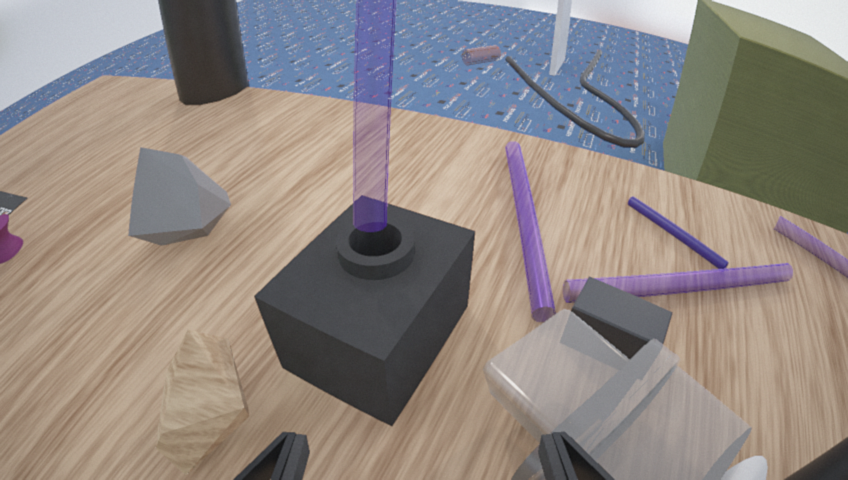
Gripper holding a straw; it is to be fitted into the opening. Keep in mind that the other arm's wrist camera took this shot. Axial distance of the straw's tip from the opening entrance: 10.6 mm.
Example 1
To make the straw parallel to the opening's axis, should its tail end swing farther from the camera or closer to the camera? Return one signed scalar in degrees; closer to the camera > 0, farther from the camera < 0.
8

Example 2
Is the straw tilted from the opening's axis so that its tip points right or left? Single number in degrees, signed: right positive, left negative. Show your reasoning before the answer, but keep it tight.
Tip at (370, 223)
50 mm back along its center line: (374, 33)
If it were straight, that would be at (356, 39)
The difference has a component of 19.4 px right
At about 4.54 px/mm, that's 19.4 / 4.54 = 4.3 mm
Its tail end leans asin(4.3 / 50) = 5° that way, so its tip points left
Answer: -5

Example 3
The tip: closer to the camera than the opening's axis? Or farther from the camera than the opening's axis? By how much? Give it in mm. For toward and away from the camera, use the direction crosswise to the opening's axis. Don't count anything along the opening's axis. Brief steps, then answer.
Tip at (370, 223), opening at (375, 238)
Gap along the axis ≈ 10.6 mm
Pushed straight in, it lands at (372, 252)
Its miss has a component of 13.8 px closer to the camera
Scale that way ≈ 2.24 px/mm
Offset = 13.8 / 2.24 = 6.2 mm
Answer: 6.2 mm closer

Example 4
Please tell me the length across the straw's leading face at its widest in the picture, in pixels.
33

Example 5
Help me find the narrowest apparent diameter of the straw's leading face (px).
17

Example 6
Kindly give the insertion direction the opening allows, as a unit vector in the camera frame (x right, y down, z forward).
[0.00, 0.76, 0.64]

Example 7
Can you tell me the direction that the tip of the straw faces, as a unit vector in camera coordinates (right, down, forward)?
[-0.07, 0.85, 0.53]

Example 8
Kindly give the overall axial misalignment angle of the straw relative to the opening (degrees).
9
